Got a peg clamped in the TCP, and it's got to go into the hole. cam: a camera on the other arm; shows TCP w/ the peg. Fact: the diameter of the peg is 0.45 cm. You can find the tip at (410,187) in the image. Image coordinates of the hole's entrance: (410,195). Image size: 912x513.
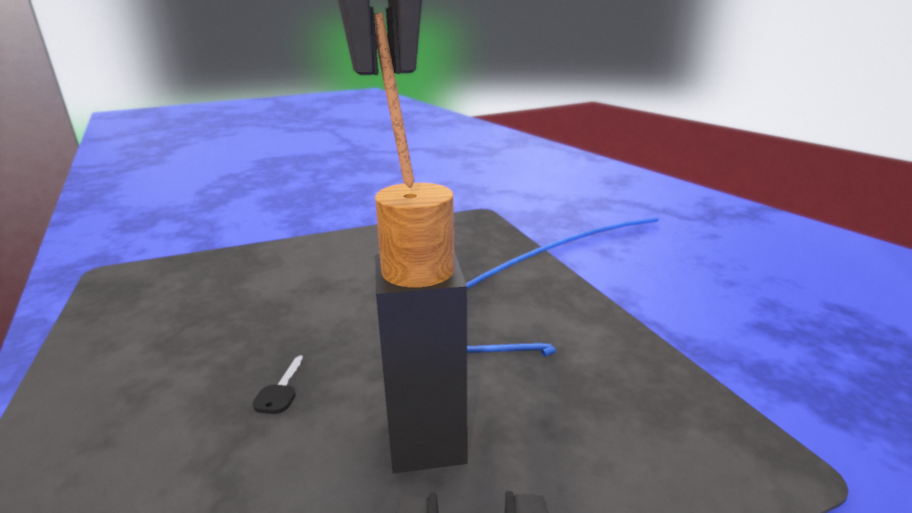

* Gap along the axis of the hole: 3.9 mm
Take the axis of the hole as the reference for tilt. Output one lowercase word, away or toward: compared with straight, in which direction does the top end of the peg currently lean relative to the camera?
toward
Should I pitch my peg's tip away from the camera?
No.
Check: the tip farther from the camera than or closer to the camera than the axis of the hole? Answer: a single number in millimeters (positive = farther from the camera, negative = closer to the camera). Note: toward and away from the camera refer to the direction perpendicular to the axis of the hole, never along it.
-0.8
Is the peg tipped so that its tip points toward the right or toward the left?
Its tip points toward the right.
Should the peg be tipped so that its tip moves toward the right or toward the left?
Its tip should move toward the left.
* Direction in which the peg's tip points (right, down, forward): [0.13, 0.86, 0.50]
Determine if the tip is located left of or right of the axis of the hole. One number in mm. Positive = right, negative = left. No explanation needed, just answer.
0.2
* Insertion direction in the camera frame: [0.01, 0.90, 0.43]
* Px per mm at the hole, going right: 2.4
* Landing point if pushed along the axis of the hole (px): (410,196)
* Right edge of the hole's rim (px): (416,195)
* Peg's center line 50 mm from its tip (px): (385,59)
